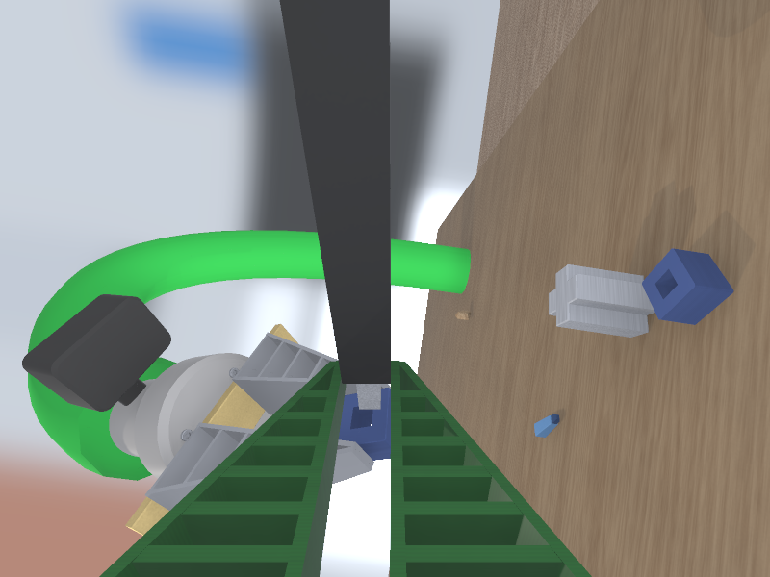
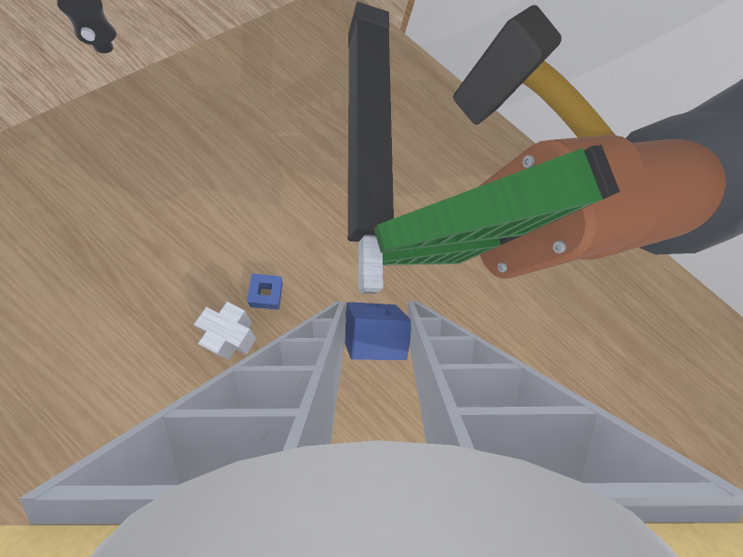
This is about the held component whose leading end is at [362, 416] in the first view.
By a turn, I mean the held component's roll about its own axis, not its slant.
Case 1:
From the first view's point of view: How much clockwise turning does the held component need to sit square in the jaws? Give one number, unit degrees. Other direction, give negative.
14

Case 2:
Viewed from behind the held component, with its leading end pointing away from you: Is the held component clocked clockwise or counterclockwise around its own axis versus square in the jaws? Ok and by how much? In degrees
14° clockwise

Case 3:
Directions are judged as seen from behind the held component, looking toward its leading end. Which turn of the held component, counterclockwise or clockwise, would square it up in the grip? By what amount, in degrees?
14° counterclockwise

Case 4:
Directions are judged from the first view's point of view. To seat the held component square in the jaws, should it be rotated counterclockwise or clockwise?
Clockwise
